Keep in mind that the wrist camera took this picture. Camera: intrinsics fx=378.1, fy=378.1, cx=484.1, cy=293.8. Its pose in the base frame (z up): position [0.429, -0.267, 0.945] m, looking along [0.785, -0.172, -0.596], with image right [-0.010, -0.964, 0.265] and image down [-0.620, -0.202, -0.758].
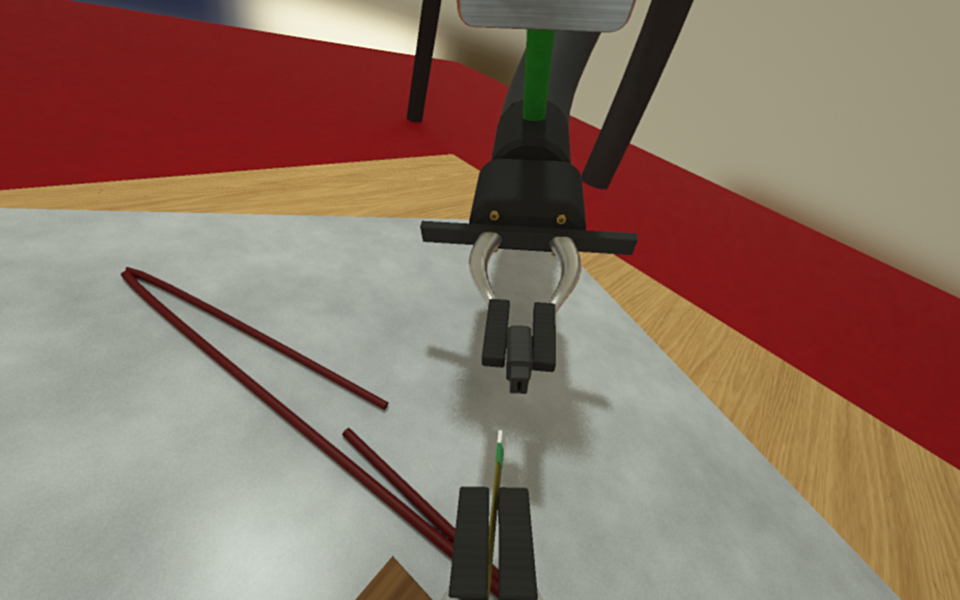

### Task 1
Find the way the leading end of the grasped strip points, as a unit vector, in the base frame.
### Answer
[0.97, -0.08, 0.23]
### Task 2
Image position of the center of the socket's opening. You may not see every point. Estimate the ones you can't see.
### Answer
x=519, y=386
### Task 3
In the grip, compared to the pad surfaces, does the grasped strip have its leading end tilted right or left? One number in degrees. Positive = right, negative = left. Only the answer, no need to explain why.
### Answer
6
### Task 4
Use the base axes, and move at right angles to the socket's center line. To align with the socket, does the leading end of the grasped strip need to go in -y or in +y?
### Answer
-y
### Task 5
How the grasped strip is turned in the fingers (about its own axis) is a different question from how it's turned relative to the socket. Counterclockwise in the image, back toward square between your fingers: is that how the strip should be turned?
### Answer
No
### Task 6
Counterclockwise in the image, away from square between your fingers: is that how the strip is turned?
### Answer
Yes
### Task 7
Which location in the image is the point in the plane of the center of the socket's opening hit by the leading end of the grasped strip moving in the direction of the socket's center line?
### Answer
x=503, y=381
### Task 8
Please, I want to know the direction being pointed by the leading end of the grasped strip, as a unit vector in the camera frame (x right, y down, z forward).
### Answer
[0.13, -0.76, 0.64]
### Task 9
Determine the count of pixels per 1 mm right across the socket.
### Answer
2.6
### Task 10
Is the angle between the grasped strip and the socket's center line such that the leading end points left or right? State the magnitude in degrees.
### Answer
5 degrees right
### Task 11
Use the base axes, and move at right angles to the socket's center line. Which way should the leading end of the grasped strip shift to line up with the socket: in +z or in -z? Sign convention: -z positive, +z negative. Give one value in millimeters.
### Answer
1.9
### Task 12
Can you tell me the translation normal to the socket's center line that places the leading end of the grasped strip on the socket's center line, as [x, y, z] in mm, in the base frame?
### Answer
[0.4, -7.1, -1.9]
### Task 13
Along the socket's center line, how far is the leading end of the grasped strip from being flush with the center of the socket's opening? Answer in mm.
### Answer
20.1 mm
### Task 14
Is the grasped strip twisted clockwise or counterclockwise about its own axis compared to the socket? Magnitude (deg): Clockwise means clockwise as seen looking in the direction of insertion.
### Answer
10 degrees counterclockwise
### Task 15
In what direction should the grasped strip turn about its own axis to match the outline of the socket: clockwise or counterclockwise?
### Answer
Clockwise
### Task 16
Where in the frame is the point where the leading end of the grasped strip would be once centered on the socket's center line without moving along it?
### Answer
x=519, y=439
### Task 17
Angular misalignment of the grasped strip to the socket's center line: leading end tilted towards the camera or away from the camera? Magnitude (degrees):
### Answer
1 degree away
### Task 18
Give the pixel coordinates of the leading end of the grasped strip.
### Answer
x=502, y=434
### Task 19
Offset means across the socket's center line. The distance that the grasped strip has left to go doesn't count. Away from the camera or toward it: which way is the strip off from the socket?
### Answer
toward
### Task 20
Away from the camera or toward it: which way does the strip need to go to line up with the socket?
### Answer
away
